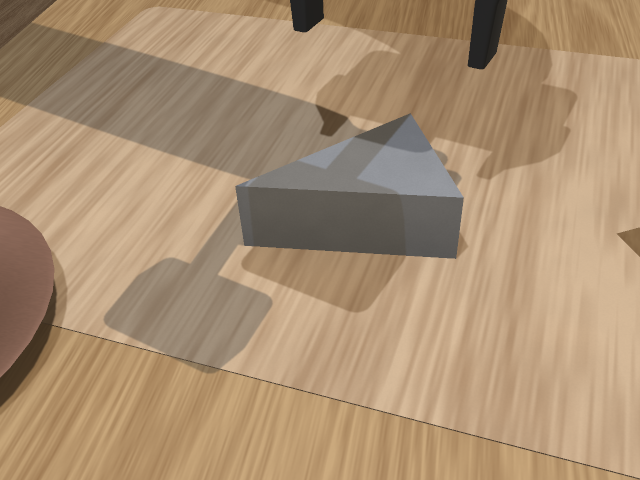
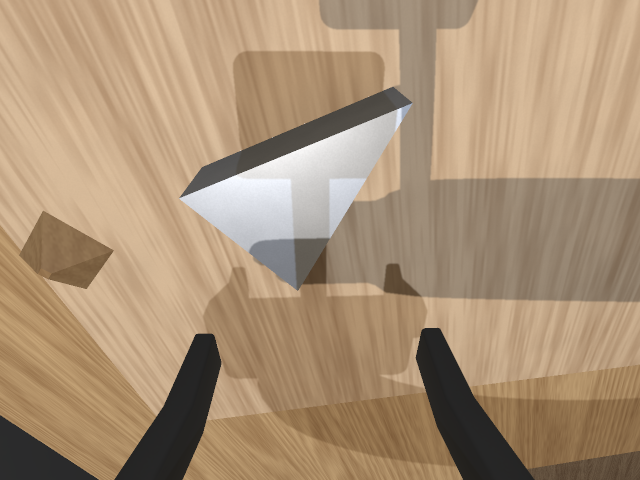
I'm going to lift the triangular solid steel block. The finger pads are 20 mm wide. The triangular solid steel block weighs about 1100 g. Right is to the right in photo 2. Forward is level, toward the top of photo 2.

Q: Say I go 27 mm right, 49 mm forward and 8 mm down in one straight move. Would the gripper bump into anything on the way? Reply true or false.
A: false
